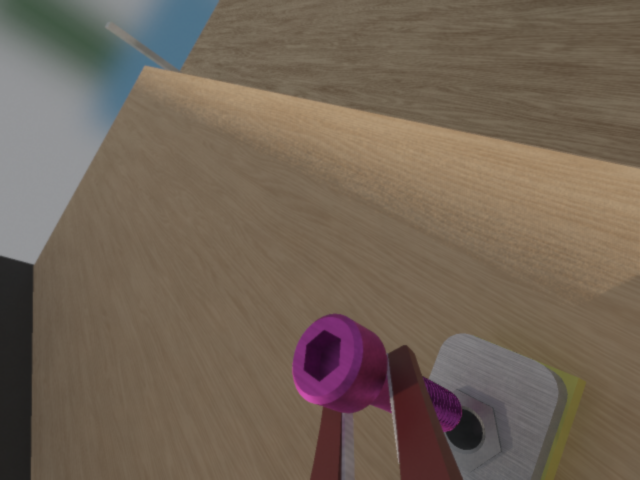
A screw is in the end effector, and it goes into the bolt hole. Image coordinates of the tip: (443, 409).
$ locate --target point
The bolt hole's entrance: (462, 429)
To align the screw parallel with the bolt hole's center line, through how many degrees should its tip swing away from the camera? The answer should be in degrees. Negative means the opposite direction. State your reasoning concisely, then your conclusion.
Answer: Tip at (443, 409)
50 mm back along its center line: (374, 378)
If it were straight, that would be at (388, 411)
The difference has a component of 10.8 px farther from the camera
At about 2.95 px/mm, that's 10.8 / 2.95 = 3.7 mm
Its back end leans asin(3.7 / 50) = 4° that way, so its tip points closer to the camera
Final answer: 4
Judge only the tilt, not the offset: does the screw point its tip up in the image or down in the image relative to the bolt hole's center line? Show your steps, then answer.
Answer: Tip at (443, 409)
50 mm back along its center line: (374, 378)
If it were straight, that would be at (388, 411)
The difference has a component of 35.1 px up in the image
At about 3.53 px/mm, that's 35.1 / 3.53 = 9.9 mm
Its back end leans asin(9.9 / 50) = 11° that way, so its tip points down in the image
Final answer: down
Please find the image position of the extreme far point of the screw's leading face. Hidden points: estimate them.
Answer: (426, 412)
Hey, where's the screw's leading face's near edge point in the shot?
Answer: (460, 407)
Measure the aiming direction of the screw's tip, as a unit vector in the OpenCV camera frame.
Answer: [0.63, 0.47, 0.62]
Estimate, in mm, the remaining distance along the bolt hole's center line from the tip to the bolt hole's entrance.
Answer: 23.5 mm
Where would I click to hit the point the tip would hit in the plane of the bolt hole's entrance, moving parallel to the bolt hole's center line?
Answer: (460, 409)
